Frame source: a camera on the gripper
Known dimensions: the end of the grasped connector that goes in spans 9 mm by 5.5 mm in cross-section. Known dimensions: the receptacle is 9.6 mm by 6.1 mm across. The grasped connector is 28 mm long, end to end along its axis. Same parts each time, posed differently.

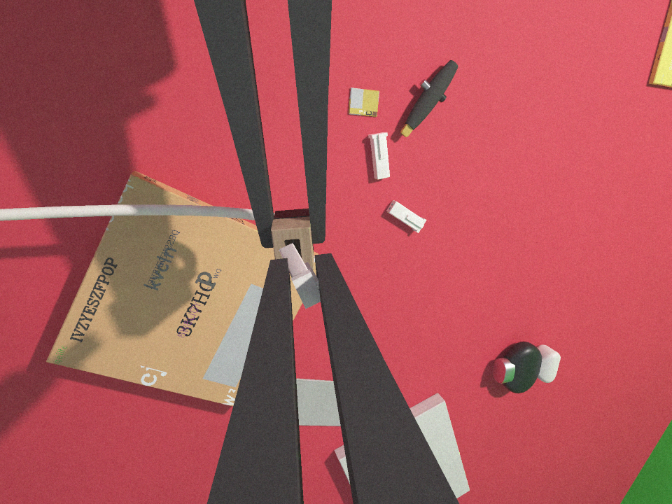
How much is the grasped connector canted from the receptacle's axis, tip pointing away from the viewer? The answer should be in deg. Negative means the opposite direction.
4
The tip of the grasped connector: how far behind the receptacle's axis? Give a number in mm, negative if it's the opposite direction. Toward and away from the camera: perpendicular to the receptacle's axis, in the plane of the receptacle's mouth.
-2.9
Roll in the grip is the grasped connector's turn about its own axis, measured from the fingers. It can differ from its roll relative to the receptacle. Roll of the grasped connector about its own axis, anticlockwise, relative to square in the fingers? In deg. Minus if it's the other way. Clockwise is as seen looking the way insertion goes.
17

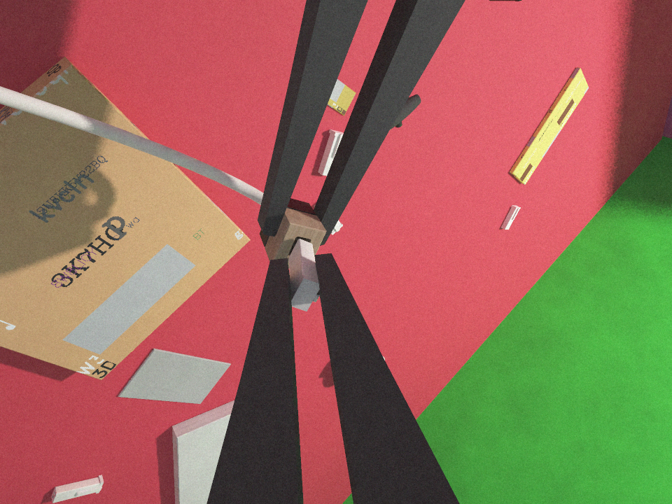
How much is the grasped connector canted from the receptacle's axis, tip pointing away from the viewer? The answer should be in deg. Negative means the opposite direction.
10
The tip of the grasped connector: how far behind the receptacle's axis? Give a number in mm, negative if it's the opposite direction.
0.0
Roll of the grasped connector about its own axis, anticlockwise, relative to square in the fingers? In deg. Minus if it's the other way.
-31

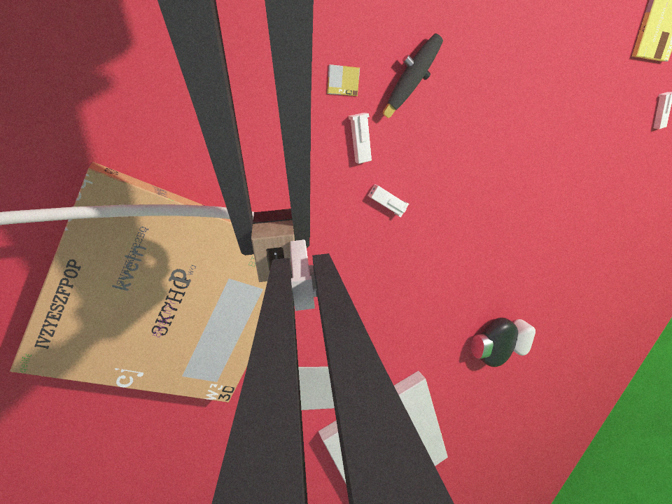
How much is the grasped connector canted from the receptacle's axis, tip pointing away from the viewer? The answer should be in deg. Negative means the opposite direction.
1
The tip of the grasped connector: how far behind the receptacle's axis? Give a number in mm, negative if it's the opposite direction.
-3.0
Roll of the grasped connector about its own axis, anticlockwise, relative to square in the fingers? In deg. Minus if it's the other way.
0

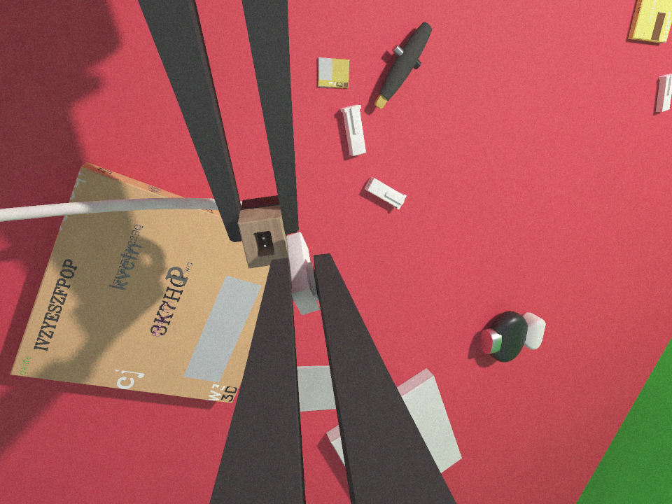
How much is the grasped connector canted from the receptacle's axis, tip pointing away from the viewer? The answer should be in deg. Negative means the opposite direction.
-14
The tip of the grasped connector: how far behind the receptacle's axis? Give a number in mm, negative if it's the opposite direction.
-1.2
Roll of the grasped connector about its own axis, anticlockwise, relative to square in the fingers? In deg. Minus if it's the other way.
14

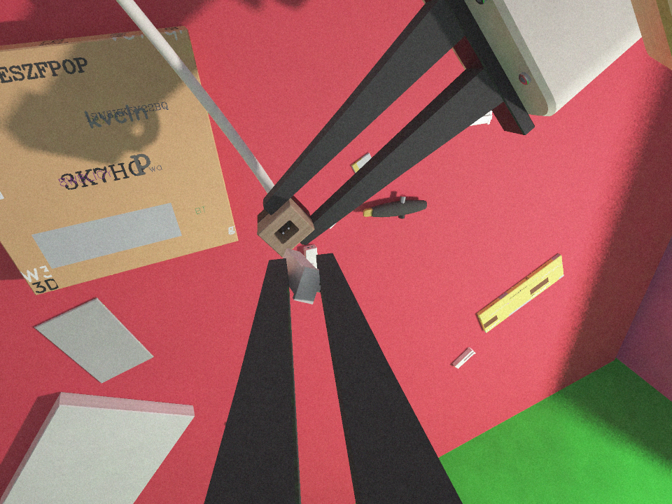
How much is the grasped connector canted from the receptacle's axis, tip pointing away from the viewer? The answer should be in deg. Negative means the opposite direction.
10
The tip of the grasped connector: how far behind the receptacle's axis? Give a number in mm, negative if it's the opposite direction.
1.5
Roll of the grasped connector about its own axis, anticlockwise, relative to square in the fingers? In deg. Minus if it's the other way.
-25

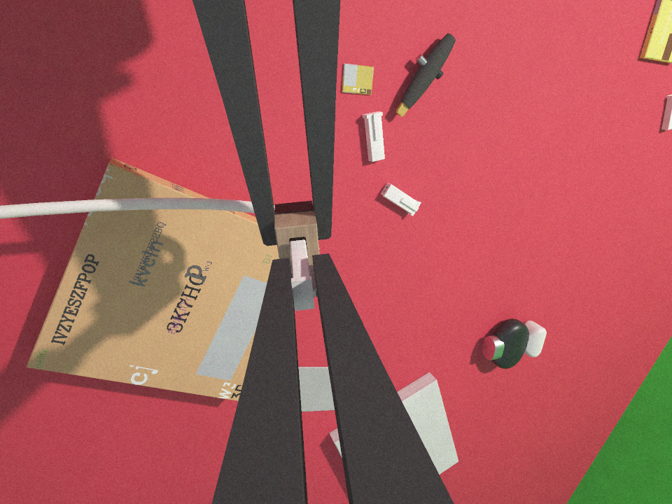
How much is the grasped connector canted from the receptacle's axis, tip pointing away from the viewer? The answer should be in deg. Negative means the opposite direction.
0
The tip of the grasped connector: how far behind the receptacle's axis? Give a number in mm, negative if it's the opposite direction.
0.0
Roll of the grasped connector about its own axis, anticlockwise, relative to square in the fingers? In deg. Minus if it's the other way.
0

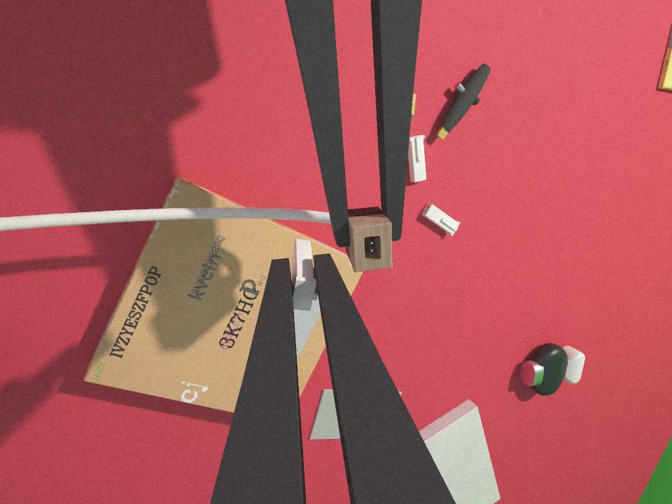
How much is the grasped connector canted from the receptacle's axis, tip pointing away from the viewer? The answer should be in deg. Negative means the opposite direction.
-7
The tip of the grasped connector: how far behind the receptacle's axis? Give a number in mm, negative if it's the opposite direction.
-9.8
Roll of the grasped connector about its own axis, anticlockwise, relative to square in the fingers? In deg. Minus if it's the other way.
-15

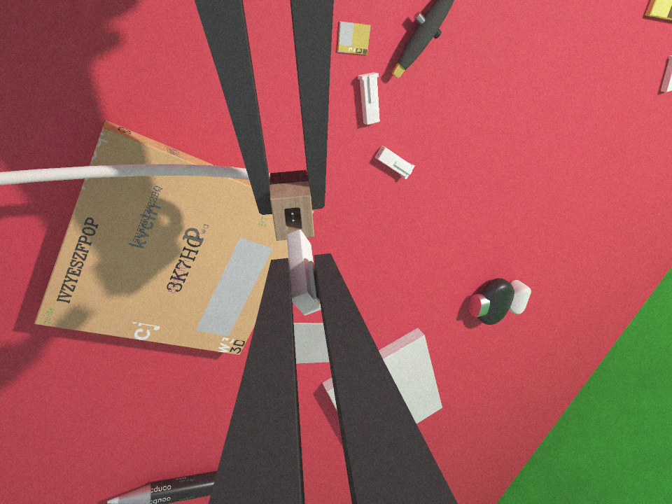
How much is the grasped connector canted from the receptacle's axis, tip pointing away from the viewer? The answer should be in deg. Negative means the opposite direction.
-12
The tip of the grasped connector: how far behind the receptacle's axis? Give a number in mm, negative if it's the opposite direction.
0.8
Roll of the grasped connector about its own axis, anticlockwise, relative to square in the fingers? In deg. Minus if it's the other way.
21
